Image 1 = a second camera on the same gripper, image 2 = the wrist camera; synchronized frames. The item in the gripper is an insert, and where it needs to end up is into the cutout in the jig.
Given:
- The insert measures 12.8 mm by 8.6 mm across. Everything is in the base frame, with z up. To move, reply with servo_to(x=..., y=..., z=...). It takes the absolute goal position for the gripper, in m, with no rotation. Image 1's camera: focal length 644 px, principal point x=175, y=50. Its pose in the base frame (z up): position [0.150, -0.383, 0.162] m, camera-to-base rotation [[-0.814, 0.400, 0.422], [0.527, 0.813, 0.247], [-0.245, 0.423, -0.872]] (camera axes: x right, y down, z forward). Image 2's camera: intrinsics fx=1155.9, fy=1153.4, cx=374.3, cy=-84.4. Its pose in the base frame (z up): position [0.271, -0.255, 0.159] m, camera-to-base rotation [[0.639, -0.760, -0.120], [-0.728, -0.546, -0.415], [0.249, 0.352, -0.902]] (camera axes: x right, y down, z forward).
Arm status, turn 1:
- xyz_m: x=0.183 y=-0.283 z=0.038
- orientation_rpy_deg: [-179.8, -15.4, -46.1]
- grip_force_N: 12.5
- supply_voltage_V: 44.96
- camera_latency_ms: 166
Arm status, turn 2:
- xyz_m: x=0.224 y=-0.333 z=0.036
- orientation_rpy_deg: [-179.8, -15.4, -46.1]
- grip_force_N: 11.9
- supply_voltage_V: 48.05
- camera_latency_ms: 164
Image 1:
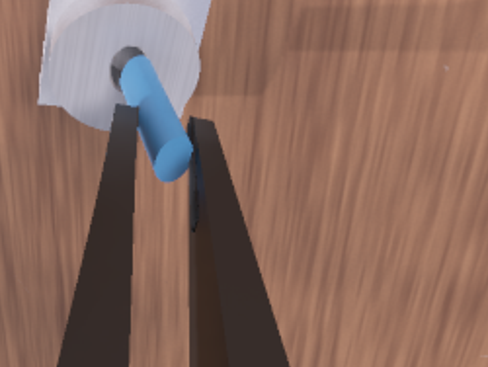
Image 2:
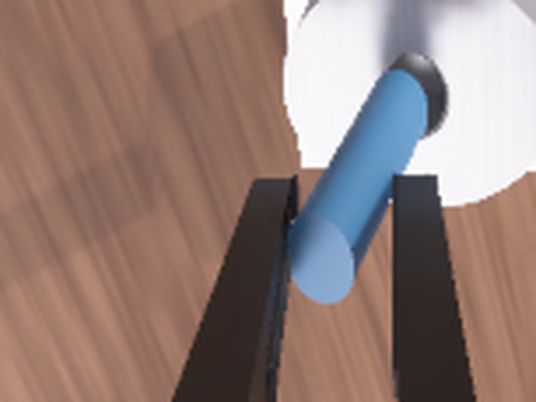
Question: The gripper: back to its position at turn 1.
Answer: servo_to(x=0.183, y=-0.283, z=0.038)

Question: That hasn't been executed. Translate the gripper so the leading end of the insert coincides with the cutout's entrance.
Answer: servo_to(x=0.226, y=-0.335, z=0.034)

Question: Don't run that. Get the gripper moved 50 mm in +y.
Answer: servo_to(x=0.224, y=-0.283, z=0.036)
